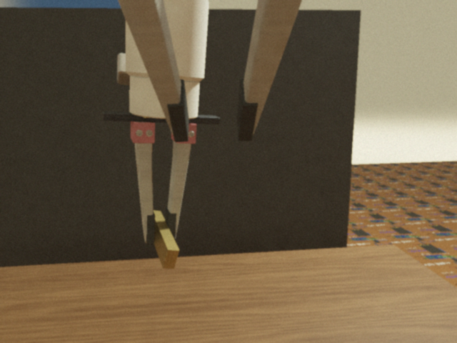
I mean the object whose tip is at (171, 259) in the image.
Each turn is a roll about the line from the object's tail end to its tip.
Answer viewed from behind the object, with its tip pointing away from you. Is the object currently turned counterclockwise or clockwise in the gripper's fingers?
Counterclockwise
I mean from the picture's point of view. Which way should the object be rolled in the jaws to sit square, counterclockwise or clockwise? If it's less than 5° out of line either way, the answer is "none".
Counterclockwise
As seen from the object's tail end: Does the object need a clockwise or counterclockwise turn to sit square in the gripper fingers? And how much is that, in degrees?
12° clockwise
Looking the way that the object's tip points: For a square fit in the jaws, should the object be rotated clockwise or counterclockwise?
Clockwise
